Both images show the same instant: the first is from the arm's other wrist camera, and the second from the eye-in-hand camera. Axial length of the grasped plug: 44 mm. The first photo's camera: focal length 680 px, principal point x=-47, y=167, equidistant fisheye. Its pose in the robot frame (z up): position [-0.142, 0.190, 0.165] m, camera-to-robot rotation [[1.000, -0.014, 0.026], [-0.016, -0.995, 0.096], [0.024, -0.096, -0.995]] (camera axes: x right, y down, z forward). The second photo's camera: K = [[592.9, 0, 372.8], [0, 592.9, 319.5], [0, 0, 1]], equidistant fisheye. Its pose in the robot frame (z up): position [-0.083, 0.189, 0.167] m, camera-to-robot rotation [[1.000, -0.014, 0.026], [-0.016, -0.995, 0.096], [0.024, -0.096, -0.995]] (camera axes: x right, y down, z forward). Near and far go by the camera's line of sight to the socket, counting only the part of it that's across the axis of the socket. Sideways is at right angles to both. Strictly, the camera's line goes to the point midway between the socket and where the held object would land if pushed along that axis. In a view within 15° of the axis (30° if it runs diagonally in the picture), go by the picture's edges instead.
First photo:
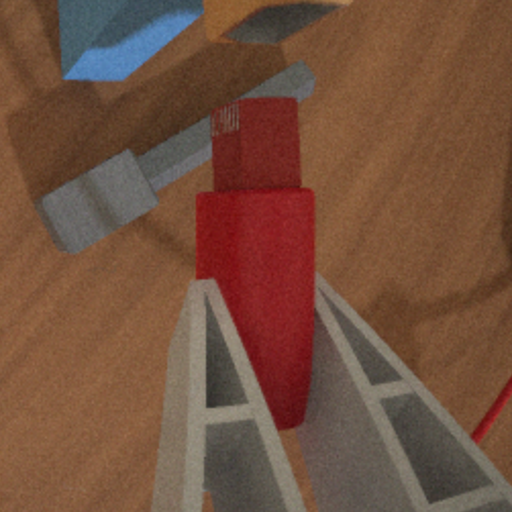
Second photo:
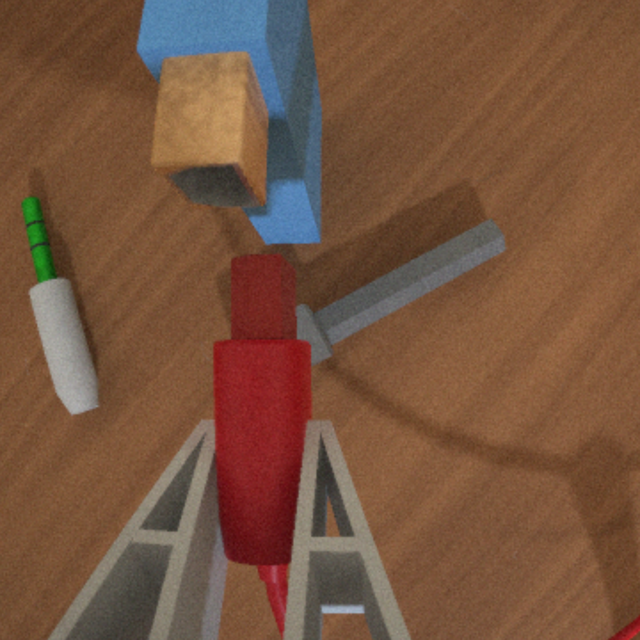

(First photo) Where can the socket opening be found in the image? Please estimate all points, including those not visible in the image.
x=275, y=24
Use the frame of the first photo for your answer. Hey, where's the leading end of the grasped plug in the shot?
x=248, y=104
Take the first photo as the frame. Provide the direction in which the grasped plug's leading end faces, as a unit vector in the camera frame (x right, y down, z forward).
[-0.02, -1.00, 0.06]
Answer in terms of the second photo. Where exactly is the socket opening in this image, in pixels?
x=213, y=188
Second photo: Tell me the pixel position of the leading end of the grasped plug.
x=264, y=262
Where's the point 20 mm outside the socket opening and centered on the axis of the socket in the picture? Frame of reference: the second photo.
x=208, y=344
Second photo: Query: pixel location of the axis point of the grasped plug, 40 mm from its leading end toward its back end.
x=269, y=519
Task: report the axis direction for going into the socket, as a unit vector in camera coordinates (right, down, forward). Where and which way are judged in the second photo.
[-0.02, -1.00, 0.10]
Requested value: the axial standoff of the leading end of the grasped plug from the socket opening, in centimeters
0.64 cm
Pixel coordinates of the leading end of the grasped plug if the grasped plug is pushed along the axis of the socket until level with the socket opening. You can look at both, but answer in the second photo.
x=265, y=222
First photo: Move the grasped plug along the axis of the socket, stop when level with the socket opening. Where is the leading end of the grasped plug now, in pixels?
x=244, y=60
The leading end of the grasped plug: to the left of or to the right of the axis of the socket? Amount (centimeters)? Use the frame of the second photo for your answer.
right, 0.75 cm
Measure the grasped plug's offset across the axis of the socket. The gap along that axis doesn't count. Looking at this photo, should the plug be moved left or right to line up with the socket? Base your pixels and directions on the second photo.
It should be moved left.
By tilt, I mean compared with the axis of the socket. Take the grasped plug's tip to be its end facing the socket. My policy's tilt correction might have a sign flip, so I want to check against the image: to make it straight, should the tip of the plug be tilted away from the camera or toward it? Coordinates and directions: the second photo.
The tip should be tilted away from the camera.
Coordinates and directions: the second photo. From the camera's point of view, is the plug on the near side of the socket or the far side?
The far side.
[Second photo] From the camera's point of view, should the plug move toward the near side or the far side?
Toward the near side.
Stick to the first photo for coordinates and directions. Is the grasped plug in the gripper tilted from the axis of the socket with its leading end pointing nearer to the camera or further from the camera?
nearer
